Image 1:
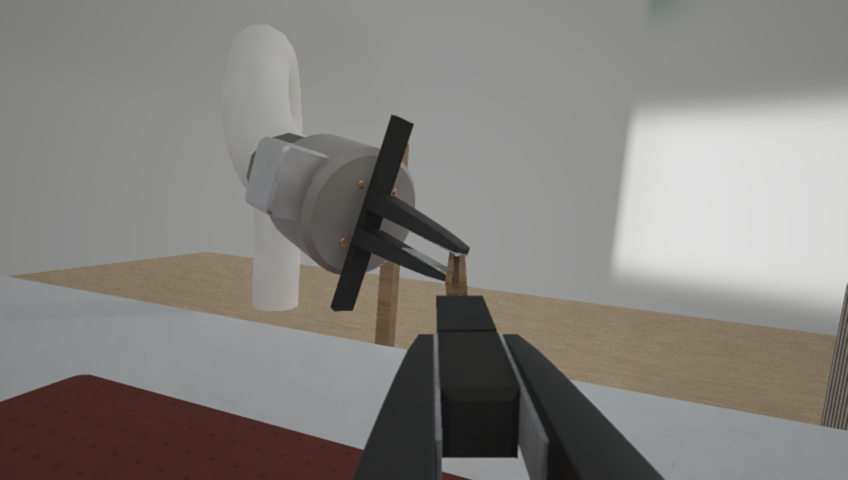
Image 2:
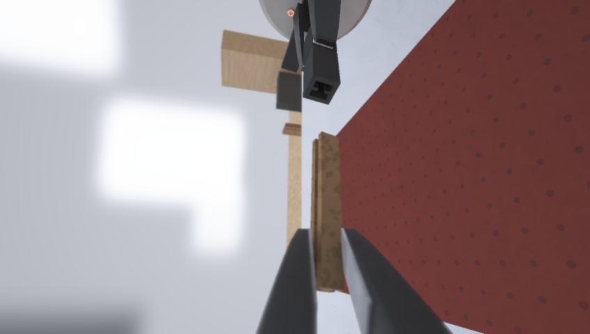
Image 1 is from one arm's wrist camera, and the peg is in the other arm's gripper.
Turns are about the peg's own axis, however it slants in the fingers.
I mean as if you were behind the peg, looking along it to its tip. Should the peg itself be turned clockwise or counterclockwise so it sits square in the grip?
Counterclockwise
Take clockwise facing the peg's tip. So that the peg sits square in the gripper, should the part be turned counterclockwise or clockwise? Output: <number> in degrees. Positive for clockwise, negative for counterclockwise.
25.7
